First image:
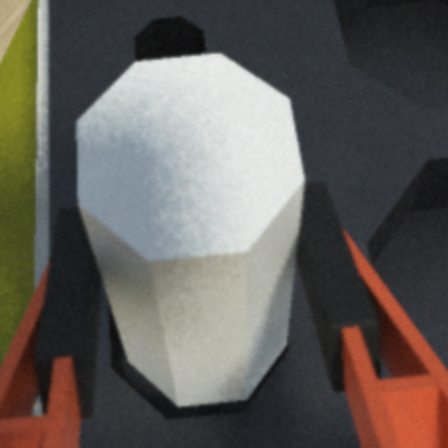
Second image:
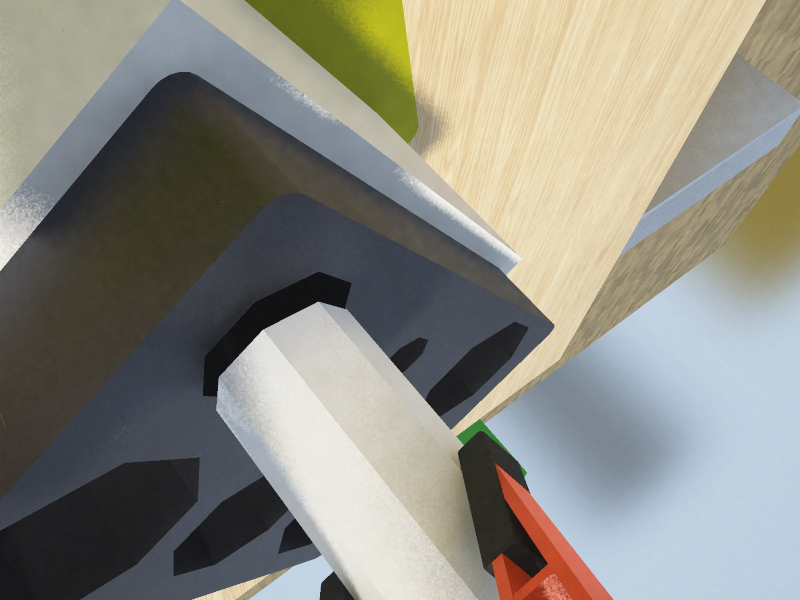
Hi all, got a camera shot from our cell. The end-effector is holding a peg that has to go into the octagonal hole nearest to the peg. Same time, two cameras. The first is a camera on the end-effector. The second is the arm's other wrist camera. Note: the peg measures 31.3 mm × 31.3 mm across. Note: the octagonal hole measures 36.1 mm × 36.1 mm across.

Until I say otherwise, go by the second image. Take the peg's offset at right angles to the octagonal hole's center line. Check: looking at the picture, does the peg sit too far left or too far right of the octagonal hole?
Too far left
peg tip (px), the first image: (204, 320)
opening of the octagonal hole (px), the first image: (196, 321)
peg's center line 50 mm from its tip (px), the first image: (193, 213)
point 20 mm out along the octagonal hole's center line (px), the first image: (192, 286)
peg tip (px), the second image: (282, 359)
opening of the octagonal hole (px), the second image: (278, 338)
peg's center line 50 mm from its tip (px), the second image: (437, 553)
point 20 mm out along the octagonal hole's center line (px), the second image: (335, 408)
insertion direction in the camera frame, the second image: [-0.62, -0.70, 0.36]
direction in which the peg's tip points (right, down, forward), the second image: [-0.62, -0.70, 0.36]
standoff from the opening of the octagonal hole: 4.6 mm
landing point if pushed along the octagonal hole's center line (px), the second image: (270, 343)
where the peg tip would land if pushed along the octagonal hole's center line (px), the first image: (204, 327)

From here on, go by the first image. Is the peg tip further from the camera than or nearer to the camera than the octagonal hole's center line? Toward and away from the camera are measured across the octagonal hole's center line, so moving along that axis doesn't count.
nearer

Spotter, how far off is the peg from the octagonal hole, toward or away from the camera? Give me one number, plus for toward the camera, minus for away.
+1.4 mm
